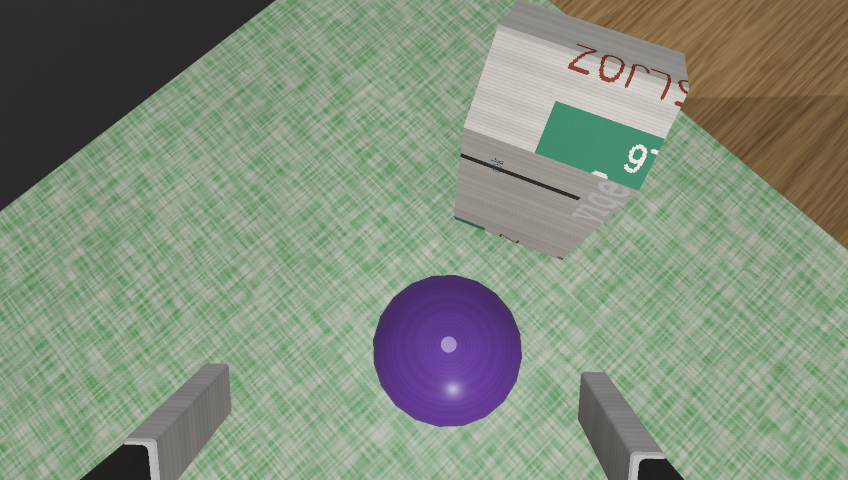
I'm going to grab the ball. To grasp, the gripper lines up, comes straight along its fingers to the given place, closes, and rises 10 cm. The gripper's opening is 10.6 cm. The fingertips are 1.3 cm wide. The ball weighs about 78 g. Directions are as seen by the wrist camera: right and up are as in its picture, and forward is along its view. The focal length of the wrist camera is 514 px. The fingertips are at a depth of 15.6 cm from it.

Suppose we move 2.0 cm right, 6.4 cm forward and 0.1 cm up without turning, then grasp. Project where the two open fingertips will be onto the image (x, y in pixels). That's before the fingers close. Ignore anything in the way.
(332, 341) and (580, 347)

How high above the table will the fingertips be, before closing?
3.1 cm

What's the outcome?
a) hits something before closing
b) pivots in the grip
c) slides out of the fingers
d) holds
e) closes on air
d

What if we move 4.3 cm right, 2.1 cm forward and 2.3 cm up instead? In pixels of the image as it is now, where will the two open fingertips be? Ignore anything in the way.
(375, 304) and (684, 310)

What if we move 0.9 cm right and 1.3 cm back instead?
(247, 401) and (627, 410)
